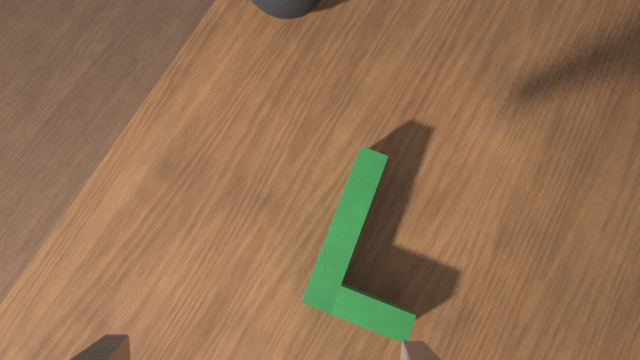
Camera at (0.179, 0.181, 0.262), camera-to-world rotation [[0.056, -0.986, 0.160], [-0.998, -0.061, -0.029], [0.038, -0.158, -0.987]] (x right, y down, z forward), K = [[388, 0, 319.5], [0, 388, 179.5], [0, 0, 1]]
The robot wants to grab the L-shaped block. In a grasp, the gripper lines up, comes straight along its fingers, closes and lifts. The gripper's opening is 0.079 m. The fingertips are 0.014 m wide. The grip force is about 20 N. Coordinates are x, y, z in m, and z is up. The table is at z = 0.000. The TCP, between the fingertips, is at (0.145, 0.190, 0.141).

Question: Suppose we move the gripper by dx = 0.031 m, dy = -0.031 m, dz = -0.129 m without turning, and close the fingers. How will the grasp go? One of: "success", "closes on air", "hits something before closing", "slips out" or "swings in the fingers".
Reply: success
